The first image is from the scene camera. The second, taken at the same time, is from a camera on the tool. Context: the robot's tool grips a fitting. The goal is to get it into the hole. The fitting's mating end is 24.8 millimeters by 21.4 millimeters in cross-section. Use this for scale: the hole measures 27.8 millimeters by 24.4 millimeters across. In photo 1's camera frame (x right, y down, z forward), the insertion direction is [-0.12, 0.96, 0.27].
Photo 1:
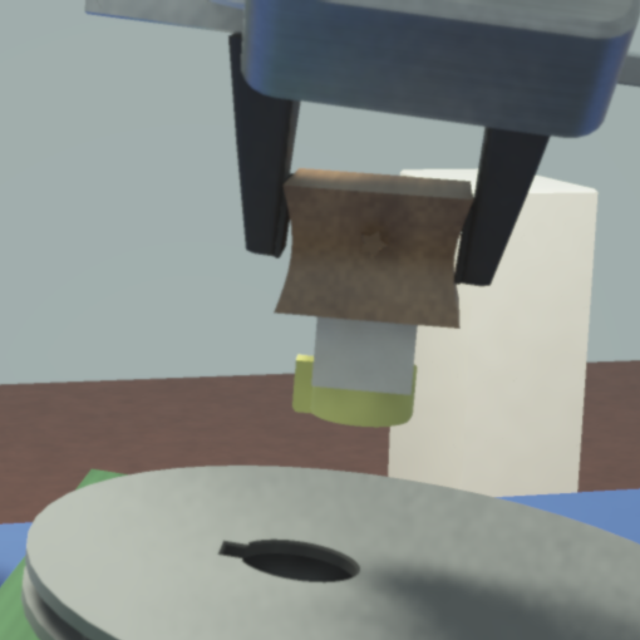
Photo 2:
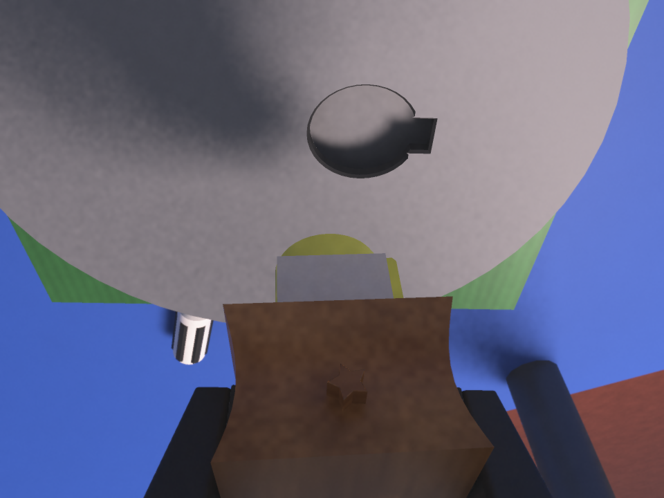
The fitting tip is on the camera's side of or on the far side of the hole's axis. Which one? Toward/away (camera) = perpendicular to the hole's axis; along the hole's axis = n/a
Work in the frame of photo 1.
Far side
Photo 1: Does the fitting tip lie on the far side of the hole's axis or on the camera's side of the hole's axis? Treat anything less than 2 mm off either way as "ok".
Far side
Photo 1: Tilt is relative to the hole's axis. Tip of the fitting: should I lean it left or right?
Left.
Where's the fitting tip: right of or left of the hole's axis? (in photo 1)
Right
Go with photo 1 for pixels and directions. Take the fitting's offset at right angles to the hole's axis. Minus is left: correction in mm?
-8 mm
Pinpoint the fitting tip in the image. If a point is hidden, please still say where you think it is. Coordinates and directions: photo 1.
[360, 414]
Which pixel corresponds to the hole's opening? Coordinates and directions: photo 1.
[298, 560]
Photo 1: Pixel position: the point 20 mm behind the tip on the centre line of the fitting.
[369, 319]
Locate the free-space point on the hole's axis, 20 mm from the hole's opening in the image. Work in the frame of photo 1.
[312, 467]
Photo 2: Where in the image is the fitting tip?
[326, 268]
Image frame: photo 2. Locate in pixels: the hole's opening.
[363, 134]
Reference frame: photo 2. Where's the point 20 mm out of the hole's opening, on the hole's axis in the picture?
[367, 192]
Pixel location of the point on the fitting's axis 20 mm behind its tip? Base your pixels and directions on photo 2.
[333, 349]
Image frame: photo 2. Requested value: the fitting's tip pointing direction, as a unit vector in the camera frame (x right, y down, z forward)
[-0.07, -0.72, 0.69]
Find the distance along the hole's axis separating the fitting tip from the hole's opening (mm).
29
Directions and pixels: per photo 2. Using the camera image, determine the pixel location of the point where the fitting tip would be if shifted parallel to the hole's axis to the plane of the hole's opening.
[326, 177]
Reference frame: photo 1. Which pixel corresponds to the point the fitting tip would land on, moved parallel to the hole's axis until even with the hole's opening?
[340, 547]
